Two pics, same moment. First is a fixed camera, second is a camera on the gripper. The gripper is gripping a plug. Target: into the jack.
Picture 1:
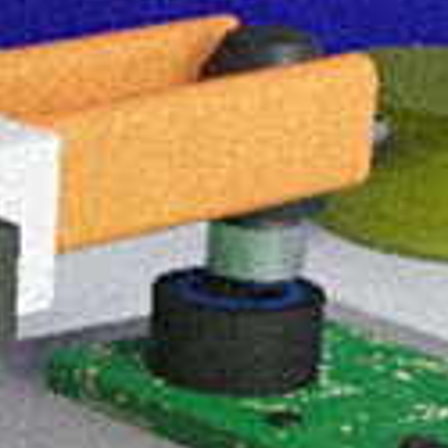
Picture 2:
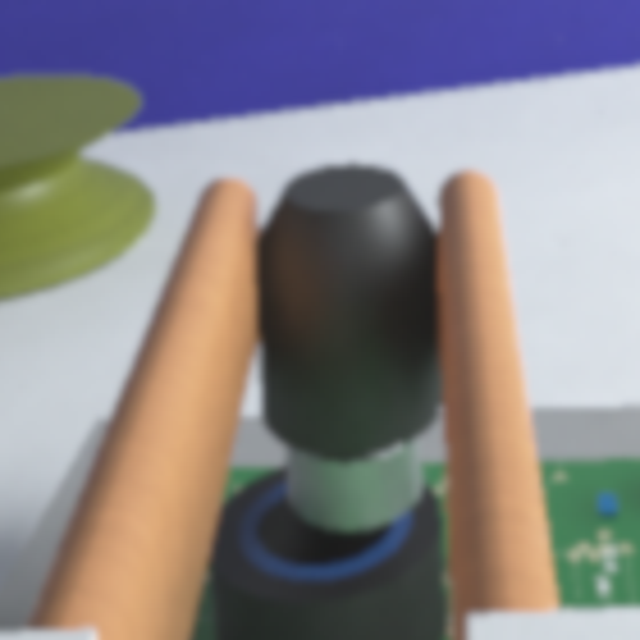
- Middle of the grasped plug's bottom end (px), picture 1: [253, 279]
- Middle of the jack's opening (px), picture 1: [238, 288]
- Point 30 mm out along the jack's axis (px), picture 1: [249, 119]
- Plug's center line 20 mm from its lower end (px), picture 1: [261, 167]
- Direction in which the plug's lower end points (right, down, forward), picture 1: [-0.08, 0.94, 0.32]
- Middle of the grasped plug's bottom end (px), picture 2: [356, 504]
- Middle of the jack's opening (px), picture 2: [325, 522]
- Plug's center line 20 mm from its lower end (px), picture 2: [350, 360]
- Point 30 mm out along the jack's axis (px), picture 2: [309, 304]
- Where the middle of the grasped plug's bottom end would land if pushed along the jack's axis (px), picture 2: [357, 524]
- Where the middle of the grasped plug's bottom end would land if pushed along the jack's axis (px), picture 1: [252, 294]
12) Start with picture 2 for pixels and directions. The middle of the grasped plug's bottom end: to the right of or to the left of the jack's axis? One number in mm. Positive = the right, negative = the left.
4.1
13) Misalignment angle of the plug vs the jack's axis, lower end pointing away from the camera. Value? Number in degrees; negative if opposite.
1
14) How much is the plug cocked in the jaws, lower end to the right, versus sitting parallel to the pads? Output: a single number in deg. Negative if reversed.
0
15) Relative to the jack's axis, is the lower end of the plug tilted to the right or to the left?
Left
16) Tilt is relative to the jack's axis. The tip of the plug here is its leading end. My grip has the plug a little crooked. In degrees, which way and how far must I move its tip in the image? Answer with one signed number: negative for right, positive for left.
-2°
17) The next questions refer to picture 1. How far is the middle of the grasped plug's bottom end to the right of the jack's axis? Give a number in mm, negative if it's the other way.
2.5
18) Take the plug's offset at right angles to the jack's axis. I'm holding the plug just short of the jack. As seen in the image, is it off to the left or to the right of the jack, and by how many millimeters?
To the right, 2.5 mm
